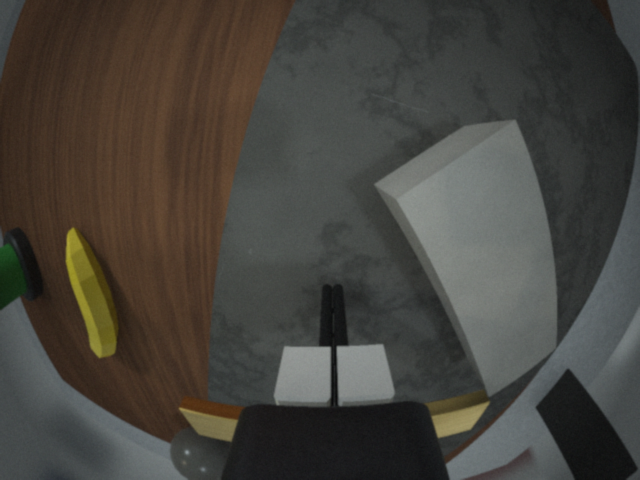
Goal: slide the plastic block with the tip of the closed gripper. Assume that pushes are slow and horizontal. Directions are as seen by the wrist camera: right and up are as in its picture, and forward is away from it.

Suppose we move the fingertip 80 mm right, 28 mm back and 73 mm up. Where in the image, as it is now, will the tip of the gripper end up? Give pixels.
(491, 159)

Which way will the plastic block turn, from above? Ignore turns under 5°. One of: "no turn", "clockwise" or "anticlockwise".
clockwise
